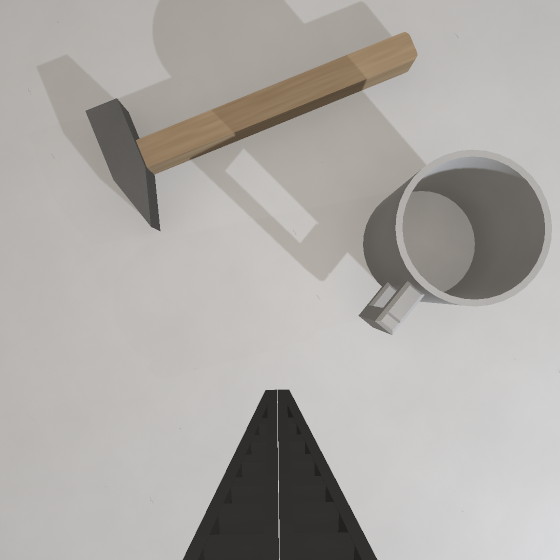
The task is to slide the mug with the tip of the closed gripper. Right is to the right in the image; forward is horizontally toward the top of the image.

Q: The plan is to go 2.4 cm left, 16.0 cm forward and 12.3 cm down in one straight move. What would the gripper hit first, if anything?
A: The hammer
